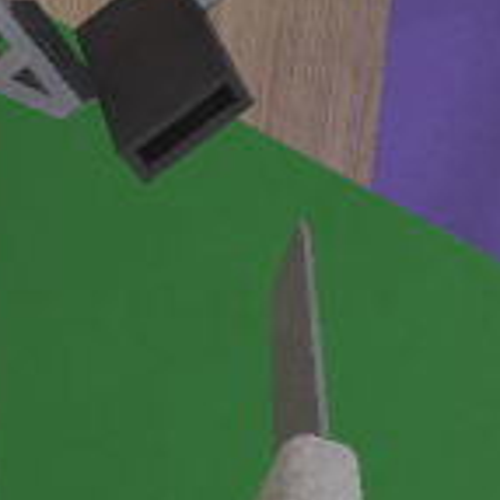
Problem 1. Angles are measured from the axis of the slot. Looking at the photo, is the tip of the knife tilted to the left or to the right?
To the right.
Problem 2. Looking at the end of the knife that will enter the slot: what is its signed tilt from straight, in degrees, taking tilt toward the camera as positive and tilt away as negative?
-16°
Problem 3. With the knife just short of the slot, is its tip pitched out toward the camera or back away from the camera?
Back away from the camera
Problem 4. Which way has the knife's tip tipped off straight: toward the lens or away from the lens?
Away from the lens, by 16°.
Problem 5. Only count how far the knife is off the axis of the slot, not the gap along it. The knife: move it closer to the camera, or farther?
Closer
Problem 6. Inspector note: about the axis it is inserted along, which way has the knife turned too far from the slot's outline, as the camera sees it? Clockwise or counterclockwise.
counterclockwise
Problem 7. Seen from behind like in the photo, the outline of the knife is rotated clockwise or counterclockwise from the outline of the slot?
counterclockwise
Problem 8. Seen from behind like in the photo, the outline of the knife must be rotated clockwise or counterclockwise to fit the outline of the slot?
clockwise
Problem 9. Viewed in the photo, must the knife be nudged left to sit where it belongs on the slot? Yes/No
Yes
